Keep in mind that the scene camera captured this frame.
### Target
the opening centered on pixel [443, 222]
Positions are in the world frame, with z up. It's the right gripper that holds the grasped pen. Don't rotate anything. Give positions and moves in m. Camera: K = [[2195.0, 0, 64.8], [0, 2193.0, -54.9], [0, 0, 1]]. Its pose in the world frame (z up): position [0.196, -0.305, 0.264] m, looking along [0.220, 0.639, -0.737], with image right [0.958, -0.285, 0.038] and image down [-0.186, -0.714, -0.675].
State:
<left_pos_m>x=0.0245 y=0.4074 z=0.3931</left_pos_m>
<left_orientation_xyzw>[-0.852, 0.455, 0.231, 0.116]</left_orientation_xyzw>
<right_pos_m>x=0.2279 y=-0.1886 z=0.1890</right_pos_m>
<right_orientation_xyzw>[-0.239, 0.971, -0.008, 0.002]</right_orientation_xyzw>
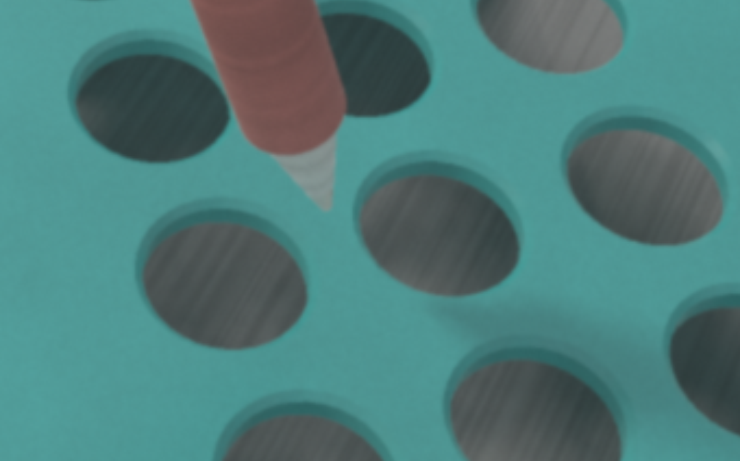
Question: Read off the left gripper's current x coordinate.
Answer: 0.0245 m

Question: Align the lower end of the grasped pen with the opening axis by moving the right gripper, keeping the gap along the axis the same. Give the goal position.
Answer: x=0.2444 y=-0.1853 z=0.1890

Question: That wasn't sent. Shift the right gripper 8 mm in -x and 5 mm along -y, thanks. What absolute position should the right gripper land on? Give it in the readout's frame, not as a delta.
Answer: x=0.2199 y=-0.1936 z=0.1890
